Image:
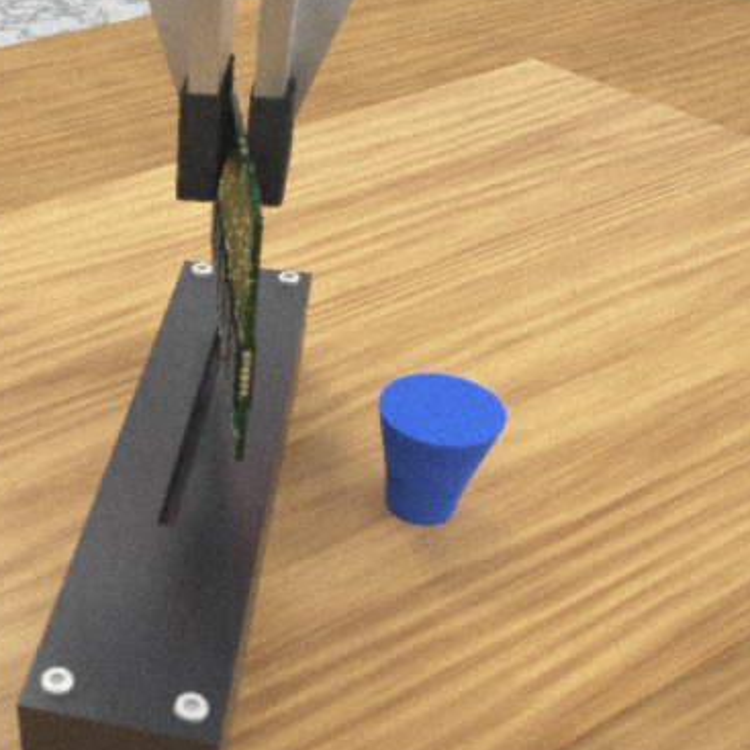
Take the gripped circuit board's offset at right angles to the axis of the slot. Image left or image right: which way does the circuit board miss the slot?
Image right
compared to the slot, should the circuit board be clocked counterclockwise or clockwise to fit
clockwise
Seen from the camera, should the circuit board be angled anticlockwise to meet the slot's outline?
No
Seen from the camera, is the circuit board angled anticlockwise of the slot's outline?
Yes
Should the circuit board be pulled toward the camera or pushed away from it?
pulled
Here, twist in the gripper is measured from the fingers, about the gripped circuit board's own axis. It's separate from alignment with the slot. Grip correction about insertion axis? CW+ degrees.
+11°
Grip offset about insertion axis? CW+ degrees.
-11°
